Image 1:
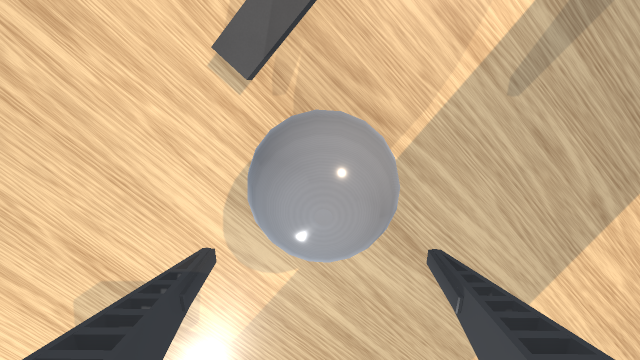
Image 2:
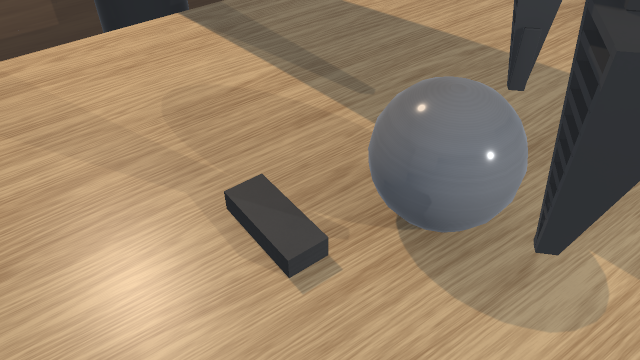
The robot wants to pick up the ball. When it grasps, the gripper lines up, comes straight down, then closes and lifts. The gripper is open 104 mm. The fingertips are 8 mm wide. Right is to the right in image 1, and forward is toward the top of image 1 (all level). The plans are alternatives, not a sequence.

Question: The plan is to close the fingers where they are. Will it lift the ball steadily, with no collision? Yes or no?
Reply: No

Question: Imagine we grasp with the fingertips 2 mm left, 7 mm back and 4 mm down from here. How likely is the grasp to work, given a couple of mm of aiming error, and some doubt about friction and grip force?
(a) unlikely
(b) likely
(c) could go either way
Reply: a

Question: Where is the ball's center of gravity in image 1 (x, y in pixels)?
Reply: (323, 185)
